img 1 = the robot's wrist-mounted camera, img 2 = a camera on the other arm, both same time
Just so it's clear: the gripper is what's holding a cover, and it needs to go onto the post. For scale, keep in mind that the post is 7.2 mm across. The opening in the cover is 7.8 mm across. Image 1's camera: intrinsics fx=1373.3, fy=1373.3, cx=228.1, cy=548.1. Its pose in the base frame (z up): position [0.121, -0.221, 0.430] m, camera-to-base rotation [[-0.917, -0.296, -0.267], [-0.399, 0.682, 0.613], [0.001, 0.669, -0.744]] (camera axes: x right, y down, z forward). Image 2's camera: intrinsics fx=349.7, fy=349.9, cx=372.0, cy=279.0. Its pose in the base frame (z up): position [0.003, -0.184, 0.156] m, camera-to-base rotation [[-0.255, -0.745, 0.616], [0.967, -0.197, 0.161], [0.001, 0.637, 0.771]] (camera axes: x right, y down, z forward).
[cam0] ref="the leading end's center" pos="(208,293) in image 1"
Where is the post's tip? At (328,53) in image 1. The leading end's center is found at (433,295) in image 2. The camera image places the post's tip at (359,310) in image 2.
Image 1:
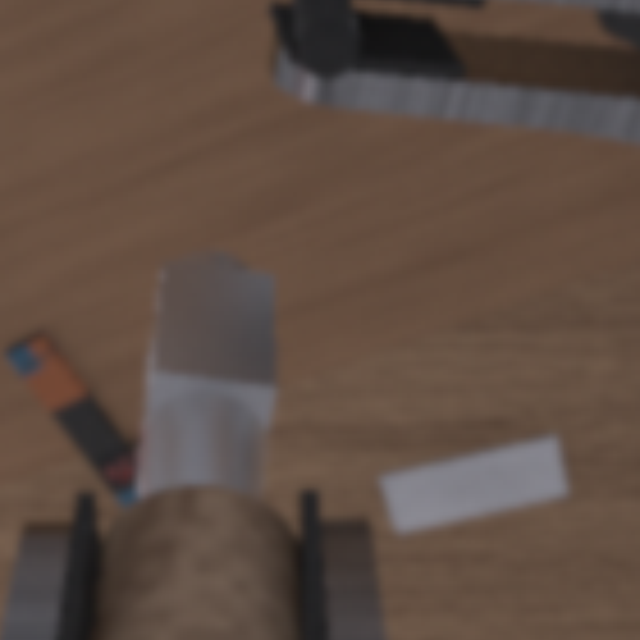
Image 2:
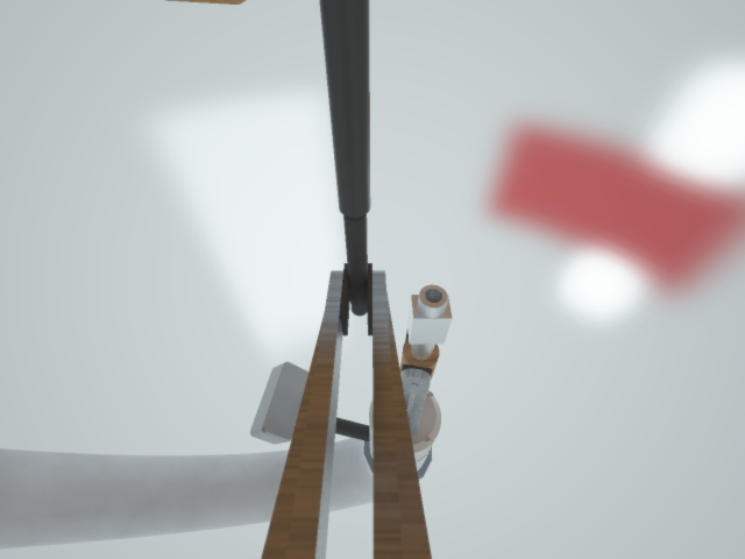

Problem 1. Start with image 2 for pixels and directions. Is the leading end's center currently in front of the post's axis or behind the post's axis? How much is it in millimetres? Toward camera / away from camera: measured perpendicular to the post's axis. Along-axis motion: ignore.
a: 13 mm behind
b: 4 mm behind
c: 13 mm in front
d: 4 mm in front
a
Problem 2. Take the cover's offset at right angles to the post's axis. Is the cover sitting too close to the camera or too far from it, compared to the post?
Too far
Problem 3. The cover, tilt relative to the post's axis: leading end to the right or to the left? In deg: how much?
0 degrees
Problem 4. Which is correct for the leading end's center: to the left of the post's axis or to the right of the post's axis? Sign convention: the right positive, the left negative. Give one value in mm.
31
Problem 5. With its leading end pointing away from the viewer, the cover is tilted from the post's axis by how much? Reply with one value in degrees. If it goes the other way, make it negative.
0
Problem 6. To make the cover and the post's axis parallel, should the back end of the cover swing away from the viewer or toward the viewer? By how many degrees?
0 degrees
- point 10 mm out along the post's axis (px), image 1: (333,90)
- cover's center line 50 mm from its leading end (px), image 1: (200,557)
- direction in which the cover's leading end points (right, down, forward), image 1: [0.01, -0.67, 0.75]
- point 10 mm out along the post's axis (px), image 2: (360,323)
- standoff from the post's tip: 2 mm
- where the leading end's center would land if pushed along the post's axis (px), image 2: (434,293)
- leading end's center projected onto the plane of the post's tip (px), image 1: (209,286)
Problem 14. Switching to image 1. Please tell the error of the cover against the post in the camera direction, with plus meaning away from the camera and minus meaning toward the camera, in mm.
+30 mm
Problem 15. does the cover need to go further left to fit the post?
no
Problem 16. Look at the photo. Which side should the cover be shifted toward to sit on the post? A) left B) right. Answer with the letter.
B
